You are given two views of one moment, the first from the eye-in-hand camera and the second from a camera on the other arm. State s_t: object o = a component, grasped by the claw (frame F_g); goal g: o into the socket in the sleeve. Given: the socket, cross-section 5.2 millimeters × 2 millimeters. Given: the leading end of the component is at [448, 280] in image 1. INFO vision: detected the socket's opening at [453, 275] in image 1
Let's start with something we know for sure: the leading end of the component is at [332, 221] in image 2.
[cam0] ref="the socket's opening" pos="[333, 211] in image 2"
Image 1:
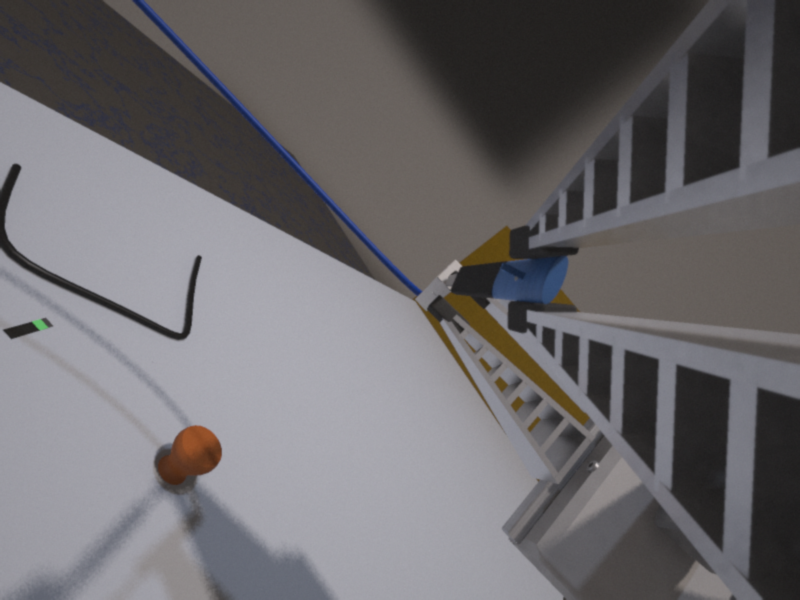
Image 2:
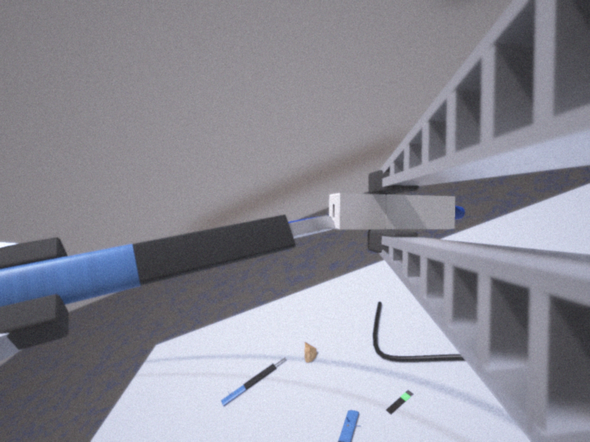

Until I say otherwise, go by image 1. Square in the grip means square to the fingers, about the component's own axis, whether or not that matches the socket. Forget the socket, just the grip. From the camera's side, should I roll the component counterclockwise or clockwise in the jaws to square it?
counterclockwise
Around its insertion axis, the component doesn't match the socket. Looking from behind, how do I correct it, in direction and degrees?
Clockwise by 23°
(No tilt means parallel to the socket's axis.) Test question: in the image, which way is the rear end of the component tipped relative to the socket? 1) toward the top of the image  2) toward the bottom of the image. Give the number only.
2
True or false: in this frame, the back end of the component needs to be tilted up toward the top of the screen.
True
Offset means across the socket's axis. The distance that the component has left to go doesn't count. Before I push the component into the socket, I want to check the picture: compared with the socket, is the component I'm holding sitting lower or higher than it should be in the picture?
lower
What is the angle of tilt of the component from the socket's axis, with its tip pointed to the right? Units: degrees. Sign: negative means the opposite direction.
1
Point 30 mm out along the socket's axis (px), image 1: [477, 252]
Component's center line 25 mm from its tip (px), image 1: [466, 280]
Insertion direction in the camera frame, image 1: [-0.17, 0.21, 0.96]
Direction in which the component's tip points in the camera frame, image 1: [-0.15, -0.04, 0.99]
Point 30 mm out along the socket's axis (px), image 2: [241, 210]
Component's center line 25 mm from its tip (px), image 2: [260, 237]
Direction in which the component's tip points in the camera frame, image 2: [0.89, -0.18, 0.42]
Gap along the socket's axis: 1 mm
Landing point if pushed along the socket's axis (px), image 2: [333, 221]
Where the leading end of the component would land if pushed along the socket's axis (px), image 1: [448, 281]
